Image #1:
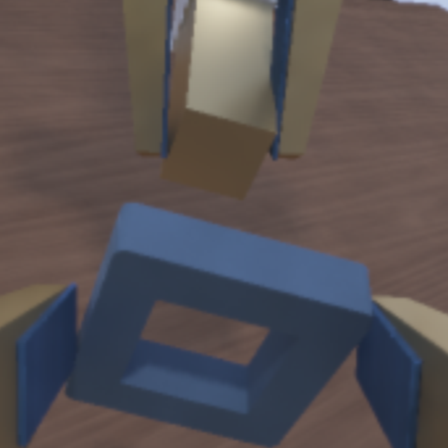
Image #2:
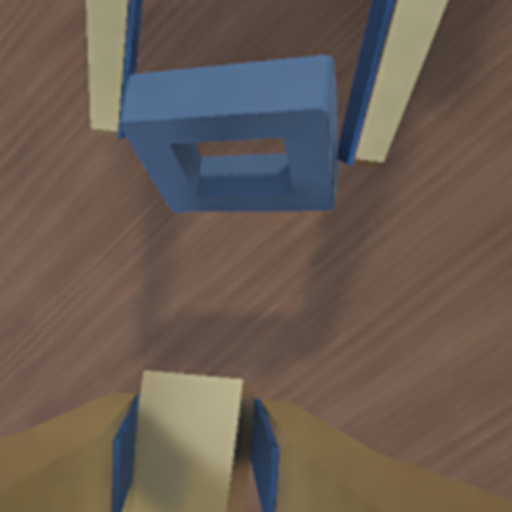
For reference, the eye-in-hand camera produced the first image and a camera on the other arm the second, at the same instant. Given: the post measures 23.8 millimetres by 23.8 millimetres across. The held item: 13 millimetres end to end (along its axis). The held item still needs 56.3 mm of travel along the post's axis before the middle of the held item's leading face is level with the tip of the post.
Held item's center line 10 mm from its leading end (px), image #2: [239, 135]
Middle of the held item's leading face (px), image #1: [207, 311]
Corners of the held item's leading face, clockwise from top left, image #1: [123, 198], [372, 265], [273, 401], [71, 350]

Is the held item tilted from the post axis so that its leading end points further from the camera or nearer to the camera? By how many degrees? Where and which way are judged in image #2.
Nearer, 0.2 degrees

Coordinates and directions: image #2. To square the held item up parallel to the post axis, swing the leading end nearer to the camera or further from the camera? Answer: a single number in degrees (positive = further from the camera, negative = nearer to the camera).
0.2
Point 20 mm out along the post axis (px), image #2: [214, 308]
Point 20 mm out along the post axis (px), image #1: [213, 207]
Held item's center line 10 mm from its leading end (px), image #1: [205, 350]

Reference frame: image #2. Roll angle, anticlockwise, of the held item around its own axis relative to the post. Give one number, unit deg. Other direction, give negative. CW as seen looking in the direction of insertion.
0.0

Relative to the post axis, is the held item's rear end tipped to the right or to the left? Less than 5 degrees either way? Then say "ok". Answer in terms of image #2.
ok
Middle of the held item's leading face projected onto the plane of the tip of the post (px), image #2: [205, 382]

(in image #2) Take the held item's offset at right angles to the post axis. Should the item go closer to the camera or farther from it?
Farther
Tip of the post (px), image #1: [216, 156]
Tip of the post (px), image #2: [203, 384]

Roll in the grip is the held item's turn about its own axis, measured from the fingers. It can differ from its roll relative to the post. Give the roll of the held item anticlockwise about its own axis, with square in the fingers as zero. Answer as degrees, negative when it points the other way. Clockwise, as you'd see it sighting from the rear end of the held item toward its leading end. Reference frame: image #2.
-18.0
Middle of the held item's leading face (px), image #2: [234, 170]
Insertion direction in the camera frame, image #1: [0.12, -0.71, 0.70]
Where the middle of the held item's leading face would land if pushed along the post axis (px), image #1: [215, 145]

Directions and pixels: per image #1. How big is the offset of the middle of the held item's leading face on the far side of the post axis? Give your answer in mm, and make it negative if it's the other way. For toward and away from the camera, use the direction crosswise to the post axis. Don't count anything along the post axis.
-3.7

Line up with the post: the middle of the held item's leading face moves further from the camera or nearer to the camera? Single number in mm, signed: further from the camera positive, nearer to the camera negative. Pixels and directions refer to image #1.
3.7

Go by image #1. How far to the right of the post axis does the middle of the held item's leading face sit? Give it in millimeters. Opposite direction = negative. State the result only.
-0.3
